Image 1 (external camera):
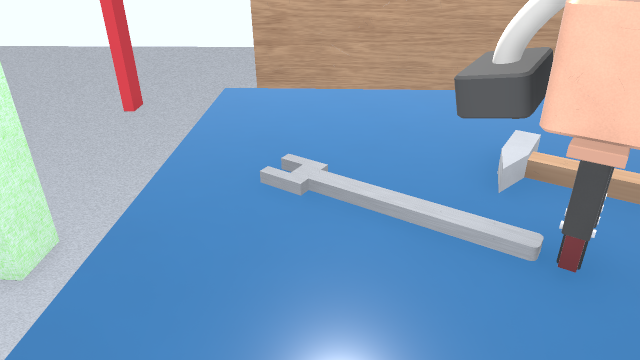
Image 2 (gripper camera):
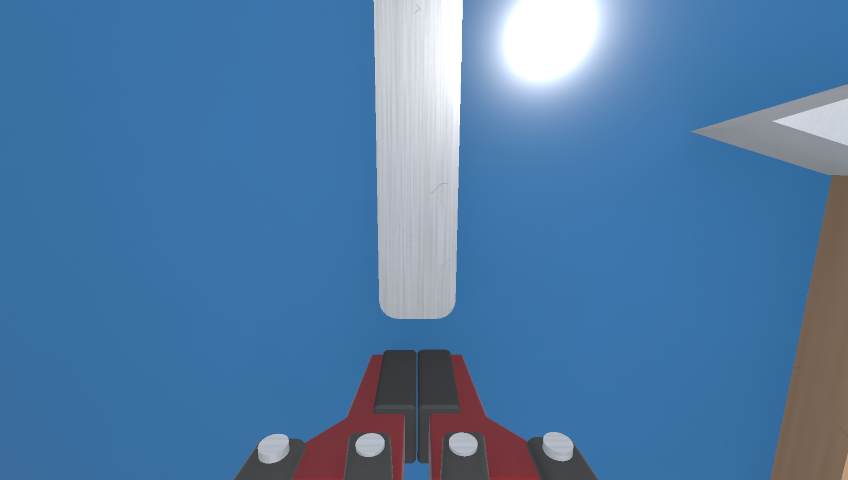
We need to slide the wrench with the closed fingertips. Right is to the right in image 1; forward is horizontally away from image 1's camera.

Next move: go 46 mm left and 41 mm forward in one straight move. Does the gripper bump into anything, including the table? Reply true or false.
true
